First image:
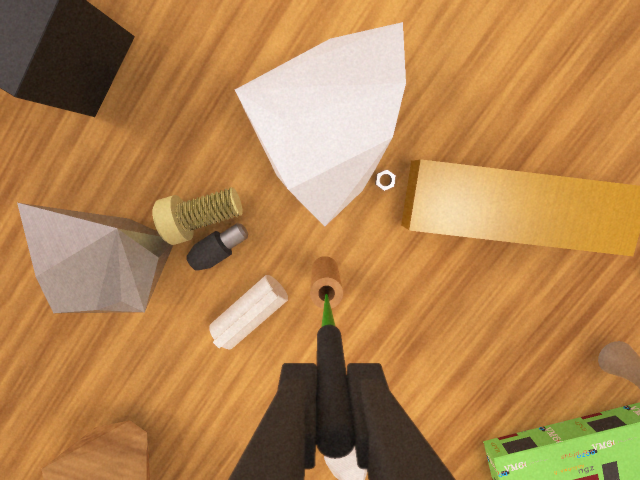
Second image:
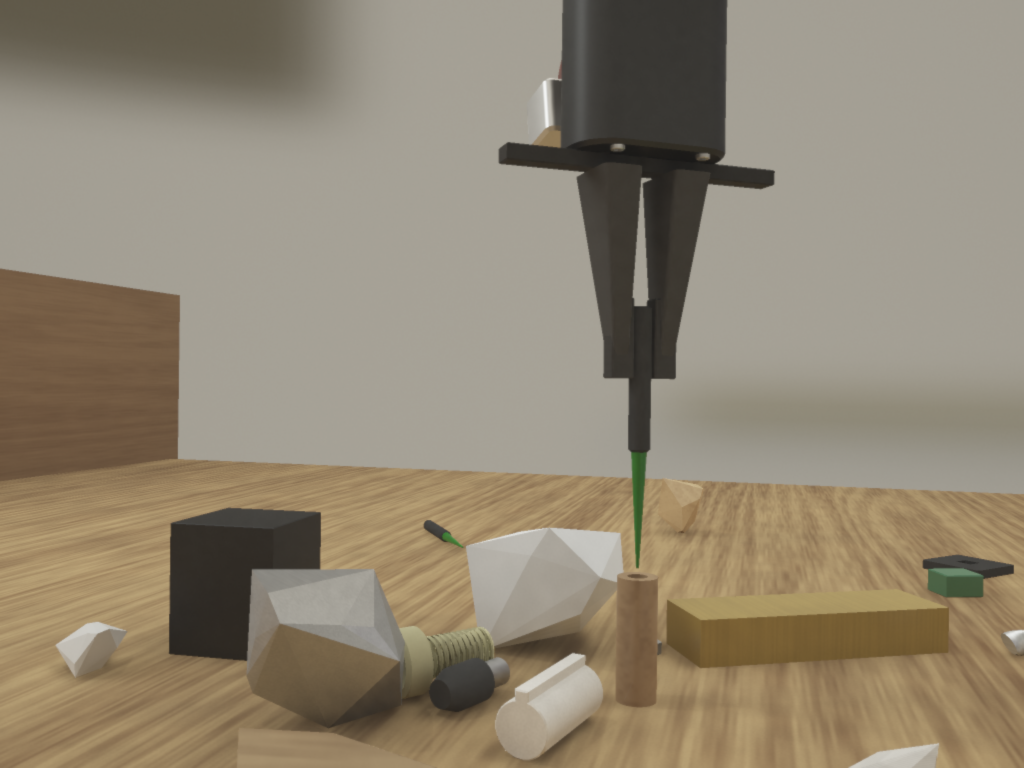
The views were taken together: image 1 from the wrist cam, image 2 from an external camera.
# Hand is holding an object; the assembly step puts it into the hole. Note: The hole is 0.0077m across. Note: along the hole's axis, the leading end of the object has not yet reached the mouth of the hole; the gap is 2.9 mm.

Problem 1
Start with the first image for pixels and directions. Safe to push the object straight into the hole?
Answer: Yes. It's lined up and straight, so guide it straight in.
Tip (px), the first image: (326, 295)
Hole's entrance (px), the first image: (326, 293)
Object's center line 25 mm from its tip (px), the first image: (327, 315)
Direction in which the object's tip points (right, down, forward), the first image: [0.00, -0.18, 0.98]
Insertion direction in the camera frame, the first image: [0.00, -0.18, 0.98]
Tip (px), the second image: (637, 568)
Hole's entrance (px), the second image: (637, 576)
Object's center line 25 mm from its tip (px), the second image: (638, 500)
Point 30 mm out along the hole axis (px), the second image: (638, 494)
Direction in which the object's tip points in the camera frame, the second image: [-0.01, 1.00, 0.00]
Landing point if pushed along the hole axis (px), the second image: (637, 576)
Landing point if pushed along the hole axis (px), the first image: (326, 293)
